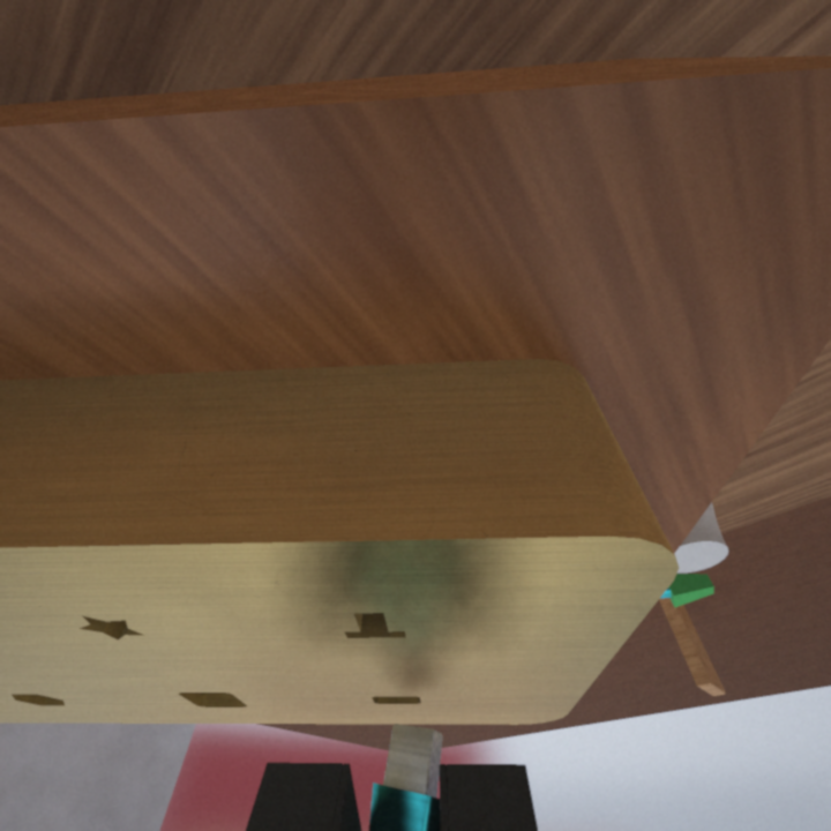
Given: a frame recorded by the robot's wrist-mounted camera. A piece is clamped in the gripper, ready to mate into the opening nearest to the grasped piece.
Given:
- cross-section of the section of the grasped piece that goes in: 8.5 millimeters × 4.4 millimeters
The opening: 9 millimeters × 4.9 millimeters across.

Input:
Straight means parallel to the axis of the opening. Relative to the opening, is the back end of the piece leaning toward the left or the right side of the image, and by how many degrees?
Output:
Toward the left side, 9 degrees
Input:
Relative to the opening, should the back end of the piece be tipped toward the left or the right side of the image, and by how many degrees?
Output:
Toward the right side, 9 degrees
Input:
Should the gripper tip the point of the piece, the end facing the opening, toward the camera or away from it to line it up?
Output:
Away from it
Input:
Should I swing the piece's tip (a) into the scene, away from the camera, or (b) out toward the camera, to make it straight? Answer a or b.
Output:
a
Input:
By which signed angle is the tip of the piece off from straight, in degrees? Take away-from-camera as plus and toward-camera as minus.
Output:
-5°
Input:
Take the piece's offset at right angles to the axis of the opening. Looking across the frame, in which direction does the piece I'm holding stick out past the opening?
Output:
To the right.
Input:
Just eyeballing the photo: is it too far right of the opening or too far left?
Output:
It's too far right.
